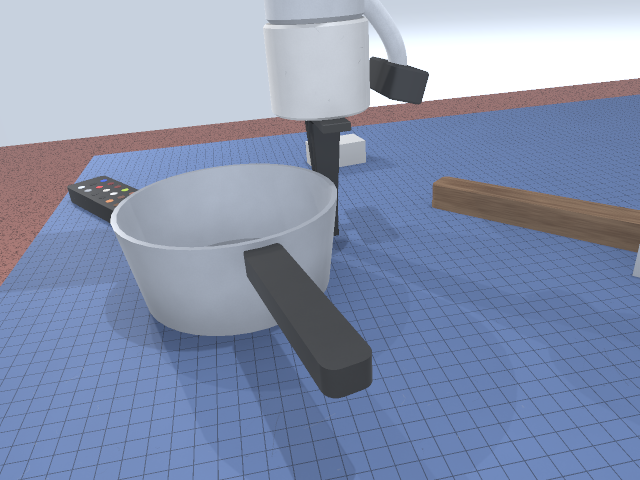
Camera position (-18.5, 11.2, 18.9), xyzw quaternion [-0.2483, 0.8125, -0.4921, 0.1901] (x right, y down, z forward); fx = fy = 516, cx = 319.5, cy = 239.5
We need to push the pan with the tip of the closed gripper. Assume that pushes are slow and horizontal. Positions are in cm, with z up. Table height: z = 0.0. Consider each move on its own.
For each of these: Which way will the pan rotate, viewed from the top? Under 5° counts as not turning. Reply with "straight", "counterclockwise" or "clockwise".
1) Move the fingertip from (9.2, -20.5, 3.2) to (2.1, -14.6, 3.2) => clockwise
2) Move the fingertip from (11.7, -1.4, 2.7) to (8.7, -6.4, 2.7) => straight
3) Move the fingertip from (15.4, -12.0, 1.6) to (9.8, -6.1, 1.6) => counterclockwise
